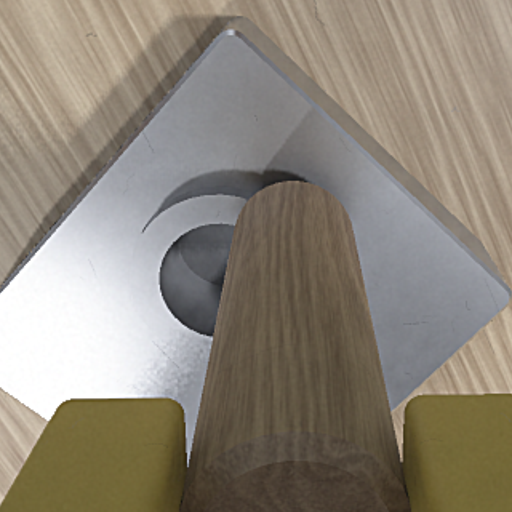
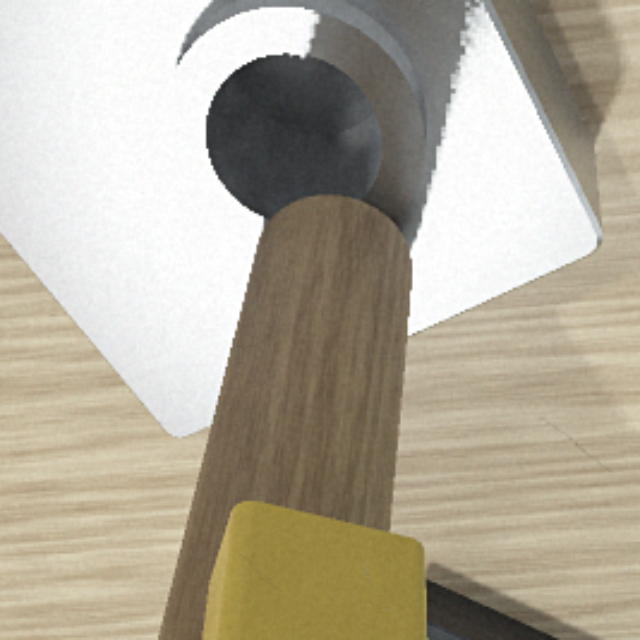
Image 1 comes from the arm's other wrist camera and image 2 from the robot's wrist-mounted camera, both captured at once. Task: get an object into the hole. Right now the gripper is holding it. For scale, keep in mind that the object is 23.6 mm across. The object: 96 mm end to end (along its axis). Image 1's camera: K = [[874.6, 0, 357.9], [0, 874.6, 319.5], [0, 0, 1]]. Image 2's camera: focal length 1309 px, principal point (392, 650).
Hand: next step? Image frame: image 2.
Shift the object 9.1 mm left and 15.7 mm toward the camera. Then push it straight in.
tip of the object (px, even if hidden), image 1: (294, 236)
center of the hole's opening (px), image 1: (221, 282)
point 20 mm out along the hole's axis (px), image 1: (213, 321)
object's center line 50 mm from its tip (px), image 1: (294, 343)
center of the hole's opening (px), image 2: (293, 143)
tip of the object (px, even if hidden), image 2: (334, 262)
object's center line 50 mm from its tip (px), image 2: (298, 477)
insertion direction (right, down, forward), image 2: [0.06, -0.73, 0.68]
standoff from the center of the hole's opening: 1.7 mm
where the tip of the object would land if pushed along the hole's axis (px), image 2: (335, 256)
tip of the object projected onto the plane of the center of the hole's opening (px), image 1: (294, 233)
